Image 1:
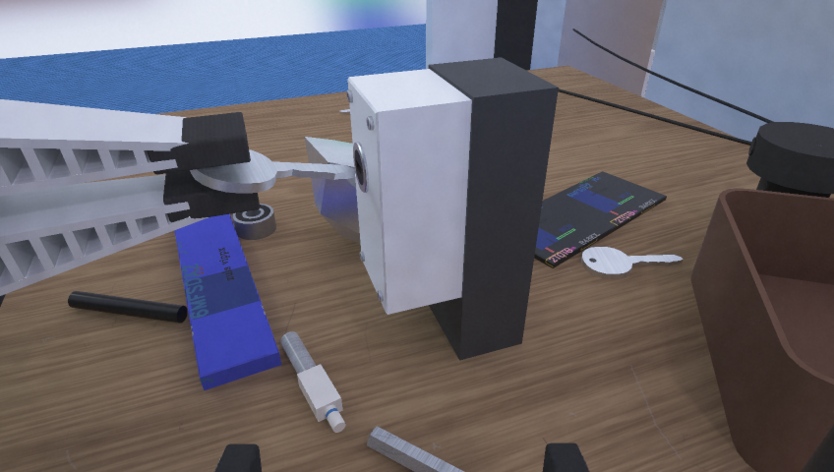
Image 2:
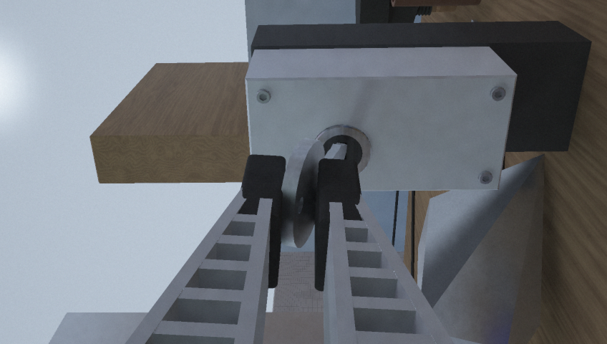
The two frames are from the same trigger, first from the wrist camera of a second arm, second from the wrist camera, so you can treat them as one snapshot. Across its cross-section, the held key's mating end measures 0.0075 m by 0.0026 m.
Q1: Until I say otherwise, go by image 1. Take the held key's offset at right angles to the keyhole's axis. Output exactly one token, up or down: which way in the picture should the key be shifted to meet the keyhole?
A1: up
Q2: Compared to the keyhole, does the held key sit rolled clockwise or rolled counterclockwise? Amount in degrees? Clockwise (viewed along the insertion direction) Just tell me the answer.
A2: clockwise, 4°
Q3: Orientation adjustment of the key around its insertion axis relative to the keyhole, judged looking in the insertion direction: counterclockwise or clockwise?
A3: counterclockwise
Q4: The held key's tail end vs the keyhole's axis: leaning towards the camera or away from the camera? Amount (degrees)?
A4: towards, 16°
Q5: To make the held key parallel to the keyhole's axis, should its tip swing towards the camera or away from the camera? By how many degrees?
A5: towards, 16°
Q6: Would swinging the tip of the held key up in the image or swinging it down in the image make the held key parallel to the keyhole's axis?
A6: up
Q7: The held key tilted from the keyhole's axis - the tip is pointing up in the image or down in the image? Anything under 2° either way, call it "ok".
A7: down
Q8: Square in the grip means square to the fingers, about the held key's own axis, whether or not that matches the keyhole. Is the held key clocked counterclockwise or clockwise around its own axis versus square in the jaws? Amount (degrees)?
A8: clockwise, 1°
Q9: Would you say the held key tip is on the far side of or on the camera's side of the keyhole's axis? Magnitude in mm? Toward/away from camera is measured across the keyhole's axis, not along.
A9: camera's side, 3.1 mm
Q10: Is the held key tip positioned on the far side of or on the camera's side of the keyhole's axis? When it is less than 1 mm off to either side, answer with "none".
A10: camera's side
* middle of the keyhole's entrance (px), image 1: (358, 167)
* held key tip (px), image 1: (353, 173)
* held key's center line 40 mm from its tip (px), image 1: (244, 168)
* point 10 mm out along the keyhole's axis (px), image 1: (332, 171)
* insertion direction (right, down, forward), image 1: [0.94, -0.18, 0.27]
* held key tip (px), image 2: (342, 147)
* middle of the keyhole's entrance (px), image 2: (341, 153)
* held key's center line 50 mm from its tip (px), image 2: (295, 202)
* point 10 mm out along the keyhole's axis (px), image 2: (342, 168)
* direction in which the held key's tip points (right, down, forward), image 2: [0.29, -0.30, 0.91]
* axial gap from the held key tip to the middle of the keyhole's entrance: 2.8 mm
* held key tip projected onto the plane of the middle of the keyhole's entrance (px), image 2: (342, 143)
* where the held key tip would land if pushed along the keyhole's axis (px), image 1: (361, 171)
